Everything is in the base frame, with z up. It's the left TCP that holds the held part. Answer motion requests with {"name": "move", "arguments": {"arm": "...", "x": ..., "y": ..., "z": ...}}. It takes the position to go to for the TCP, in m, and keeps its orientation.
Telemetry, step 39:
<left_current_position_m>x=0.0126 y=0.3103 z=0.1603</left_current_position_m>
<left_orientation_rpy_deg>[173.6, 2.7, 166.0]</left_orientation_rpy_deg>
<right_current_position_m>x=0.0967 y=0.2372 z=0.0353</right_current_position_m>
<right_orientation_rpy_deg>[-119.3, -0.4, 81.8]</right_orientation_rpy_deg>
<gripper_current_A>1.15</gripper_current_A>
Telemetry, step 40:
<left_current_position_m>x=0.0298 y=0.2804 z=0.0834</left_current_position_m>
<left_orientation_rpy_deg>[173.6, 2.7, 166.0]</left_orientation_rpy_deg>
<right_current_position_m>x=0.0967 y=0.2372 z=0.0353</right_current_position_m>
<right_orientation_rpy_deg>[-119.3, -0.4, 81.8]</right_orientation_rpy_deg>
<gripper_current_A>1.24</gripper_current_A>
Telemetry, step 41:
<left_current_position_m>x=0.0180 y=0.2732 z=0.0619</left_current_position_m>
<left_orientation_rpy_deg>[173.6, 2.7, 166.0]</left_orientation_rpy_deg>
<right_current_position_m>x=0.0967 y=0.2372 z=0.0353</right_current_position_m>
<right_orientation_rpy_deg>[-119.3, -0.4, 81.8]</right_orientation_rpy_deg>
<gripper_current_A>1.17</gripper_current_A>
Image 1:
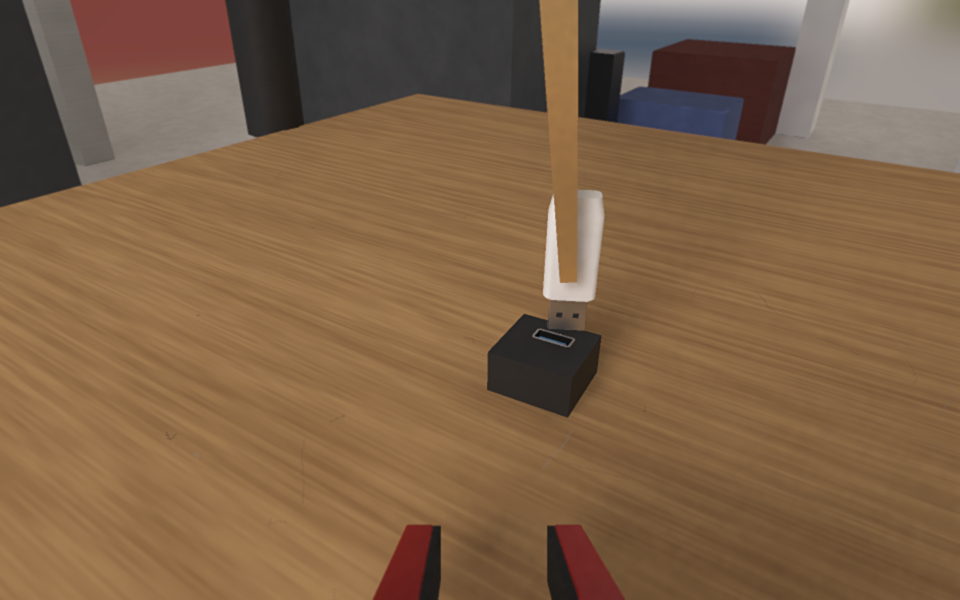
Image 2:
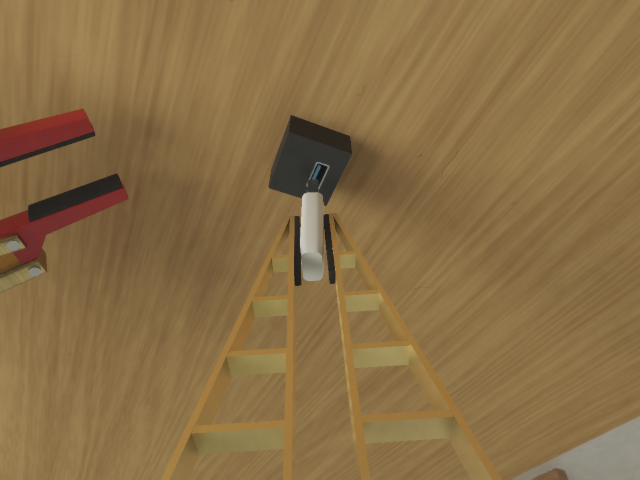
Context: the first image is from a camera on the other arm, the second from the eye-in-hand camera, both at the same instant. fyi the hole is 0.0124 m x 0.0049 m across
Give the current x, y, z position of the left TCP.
x=0.0180 y=0.2732 z=0.0619
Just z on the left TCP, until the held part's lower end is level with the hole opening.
{"name": "move", "arguments": {"arm": "left", "x": 0.0180, "y": 0.2732, "z": 0.0560}}
